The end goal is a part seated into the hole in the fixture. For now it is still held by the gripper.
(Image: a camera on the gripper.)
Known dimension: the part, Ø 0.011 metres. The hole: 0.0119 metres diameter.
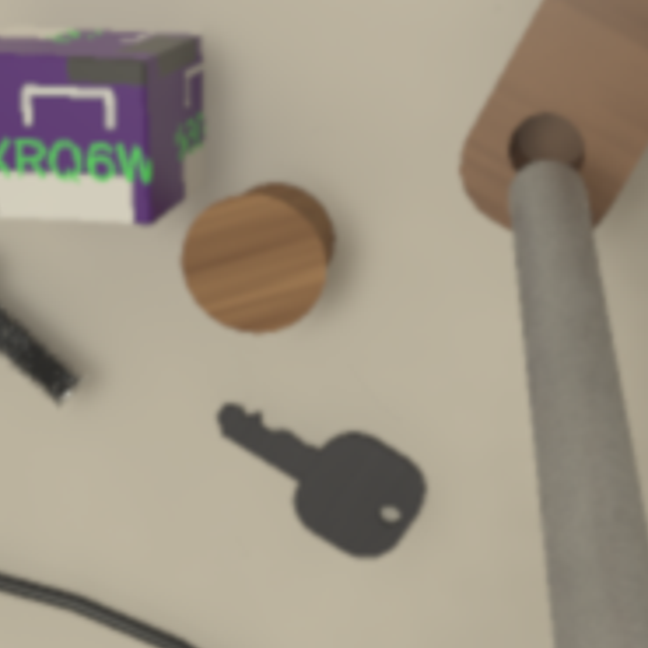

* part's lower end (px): [547, 194]
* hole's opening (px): [546, 150]
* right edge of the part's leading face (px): [585, 192]
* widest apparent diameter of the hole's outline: 78 px
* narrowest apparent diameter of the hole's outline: 75 px
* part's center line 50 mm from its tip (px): [577, 410]
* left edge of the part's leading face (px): [508, 197]
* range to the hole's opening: 23.7 cm
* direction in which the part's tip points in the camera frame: [-0.12, -0.52, 0.84]
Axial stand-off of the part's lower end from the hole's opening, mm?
Hard to tell from nearly end-on: roughly 0 to 23 mm. A side view would help.
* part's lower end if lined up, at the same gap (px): [539, 174]
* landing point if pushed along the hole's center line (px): [554, 169]
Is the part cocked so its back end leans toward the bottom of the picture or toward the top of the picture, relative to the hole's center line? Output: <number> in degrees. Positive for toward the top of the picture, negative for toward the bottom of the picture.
-17
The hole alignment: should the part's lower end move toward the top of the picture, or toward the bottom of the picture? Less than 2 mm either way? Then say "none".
up
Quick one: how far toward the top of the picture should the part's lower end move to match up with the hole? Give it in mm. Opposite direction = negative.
2.9
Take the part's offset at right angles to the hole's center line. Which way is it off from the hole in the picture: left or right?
Right
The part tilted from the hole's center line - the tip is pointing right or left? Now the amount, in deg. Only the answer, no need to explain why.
left, 7 degrees
